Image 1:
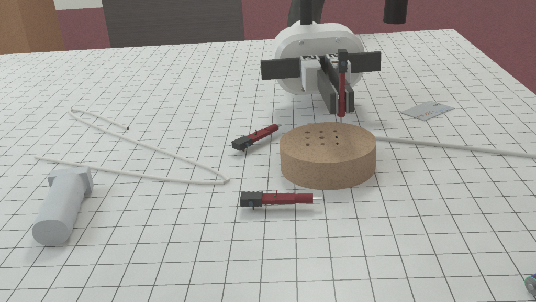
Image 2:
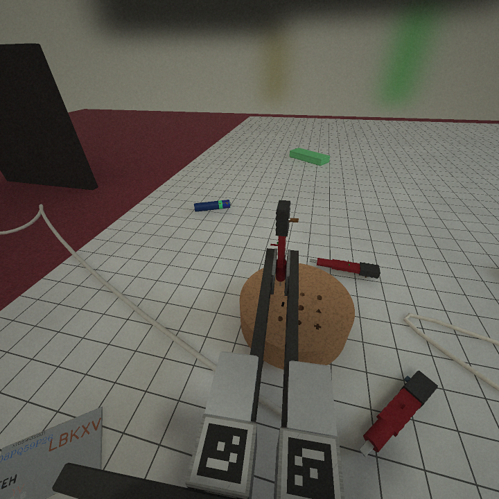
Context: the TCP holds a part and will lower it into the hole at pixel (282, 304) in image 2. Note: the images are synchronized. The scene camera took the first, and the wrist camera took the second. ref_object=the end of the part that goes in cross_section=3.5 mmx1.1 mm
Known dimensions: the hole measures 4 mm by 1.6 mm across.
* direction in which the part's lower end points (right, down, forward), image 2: [0.05, 0.78, 0.62]
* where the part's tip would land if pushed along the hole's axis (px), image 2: (279,298)
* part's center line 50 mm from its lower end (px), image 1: (342,59)
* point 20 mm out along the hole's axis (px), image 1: (336,113)
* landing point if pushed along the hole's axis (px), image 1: (340,139)
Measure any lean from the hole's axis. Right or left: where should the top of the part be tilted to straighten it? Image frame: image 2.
right
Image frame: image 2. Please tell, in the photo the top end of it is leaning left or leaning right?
left
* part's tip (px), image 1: (340,123)
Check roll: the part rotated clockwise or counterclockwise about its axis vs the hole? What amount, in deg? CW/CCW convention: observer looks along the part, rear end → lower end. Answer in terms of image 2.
Can't tell exactly from this view: probably between 4 degrees clockwise and 51 degrees counterclockwise. A closer look or another angle would help.
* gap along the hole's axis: 14 mm
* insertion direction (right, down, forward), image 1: [0.07, 0.90, 0.43]
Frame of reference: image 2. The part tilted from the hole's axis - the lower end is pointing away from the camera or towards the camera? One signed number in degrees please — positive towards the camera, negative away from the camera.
-1
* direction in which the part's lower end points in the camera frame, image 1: [0.03, 0.91, 0.42]
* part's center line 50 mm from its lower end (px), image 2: (283,216)
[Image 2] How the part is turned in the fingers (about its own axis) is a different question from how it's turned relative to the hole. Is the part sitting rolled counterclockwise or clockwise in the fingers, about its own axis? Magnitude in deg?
Hard to tell from this view: somewhere between 18 degrees clockwise and 38 degrees counterclockwise. I'd look again from closer, or from another side.
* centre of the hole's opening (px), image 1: (336,137)
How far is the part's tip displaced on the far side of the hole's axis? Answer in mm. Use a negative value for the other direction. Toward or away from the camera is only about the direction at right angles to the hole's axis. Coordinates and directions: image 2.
4
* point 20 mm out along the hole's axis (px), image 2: (285,282)
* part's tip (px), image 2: (280,284)
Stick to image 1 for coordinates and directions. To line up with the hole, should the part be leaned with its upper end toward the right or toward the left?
Its upper end should be leaned toward the left.
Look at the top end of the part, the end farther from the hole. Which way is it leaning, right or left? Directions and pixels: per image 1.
Right
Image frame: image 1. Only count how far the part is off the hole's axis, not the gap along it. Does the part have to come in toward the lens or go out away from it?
out
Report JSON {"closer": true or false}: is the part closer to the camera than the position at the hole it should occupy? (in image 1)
{"closer": true}
